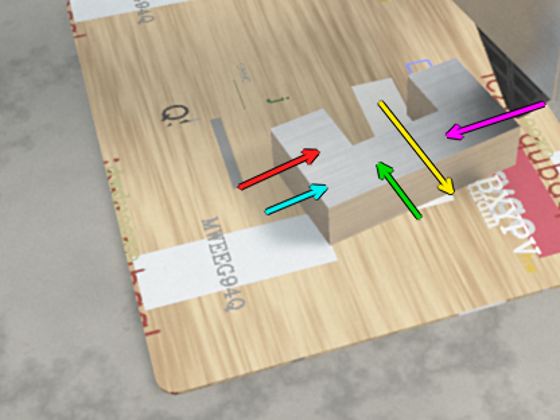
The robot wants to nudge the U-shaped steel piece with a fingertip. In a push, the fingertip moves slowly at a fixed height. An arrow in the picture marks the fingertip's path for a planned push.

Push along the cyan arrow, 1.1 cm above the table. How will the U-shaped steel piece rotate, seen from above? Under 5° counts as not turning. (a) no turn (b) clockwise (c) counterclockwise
a
